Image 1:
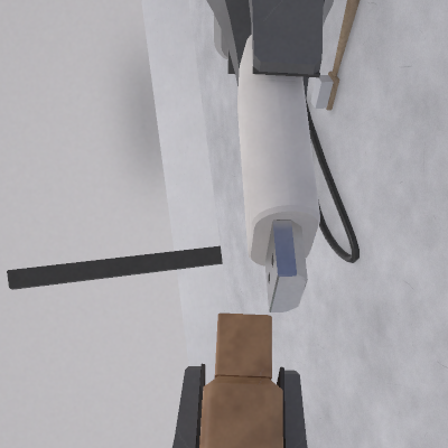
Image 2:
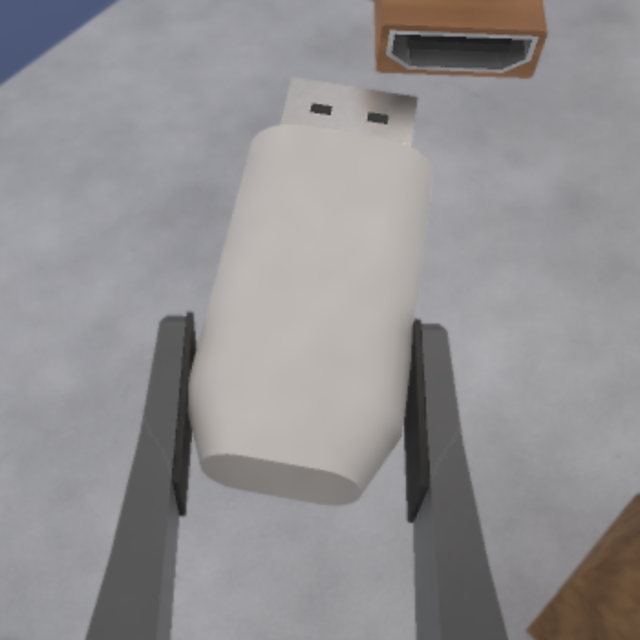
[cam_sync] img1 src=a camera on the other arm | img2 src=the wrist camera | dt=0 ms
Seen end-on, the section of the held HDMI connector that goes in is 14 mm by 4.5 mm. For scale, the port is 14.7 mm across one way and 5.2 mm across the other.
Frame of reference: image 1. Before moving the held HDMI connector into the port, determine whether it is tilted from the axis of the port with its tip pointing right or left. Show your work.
Tip at [288, 295]
30 mm back along its center line: [272, 129]
If it were straight, that would be at [286, 147]
The difference has a component of 14.7 px left
At about 5.92 px/mm, that's 14.7 / 5.92 = 2.5 mm
Its tail end leans asin(2.5 / 30) = 5° that way, so its tip points right
Answer: Right
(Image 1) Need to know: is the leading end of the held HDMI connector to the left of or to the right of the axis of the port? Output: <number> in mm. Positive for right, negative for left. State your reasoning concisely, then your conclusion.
Tip at [288, 295], port at [242, 341]
Gap along the axis ≈ 2.2 mm
Pushed straight in, it lands at [288, 308]
Its miss has a component of 45.7 px right
Scale that way ≈ 6.56 px/mm
Offset = 45.7 / 6.56 = 7.0 mm
Answer: +7.0
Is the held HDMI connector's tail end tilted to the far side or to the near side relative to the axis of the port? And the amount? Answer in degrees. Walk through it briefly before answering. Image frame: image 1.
Tip at [288, 295]
30 mm back along its center line: [272, 129]
If it were straight, that would be at [286, 147]
The difference has a component of 20.7 px to the near side
At about 4.3 px/mm, that's 20.7 / 4.3 = 4.8 mm
Its tail end leans asin(4.8 / 30) = 9° that way, so its tip points to the far side
Answer: 9° to the near side
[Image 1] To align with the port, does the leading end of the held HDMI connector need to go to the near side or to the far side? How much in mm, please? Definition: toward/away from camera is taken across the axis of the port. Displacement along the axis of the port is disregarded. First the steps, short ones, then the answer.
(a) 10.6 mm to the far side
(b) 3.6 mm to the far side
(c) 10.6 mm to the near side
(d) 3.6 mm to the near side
Image 1: tip at [288, 295], port at [242, 341]
Image 2: tip at [353, 99], port at [459, 52]
Let g be the gap along the axis, d the offset away from image 1's camera, and s the offset to the right in image 1
s ≈ 7.0 mm
In image 1 it looks 7.0 mm out along the axis: 0.88 g - 0.47 d + 0.02 s = 7.0
In image 2 it looks -12.1 mm across the axis (right is positive): 0.96 d - 0.28 s = -12.1
Solving: g = 2.2 mm, d = -10.6 mm
Answer: a
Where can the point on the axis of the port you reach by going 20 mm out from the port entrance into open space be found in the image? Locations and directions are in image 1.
[245, 240]
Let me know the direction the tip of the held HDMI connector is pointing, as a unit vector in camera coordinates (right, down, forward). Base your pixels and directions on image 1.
[0.06, 0.91, -0.41]
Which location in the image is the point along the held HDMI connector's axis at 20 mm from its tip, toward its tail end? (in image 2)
[325, 243]
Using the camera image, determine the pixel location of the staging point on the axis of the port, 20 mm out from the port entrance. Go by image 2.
[472, 210]
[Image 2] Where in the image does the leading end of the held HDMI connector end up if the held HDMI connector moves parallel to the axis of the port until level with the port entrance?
[353, 83]
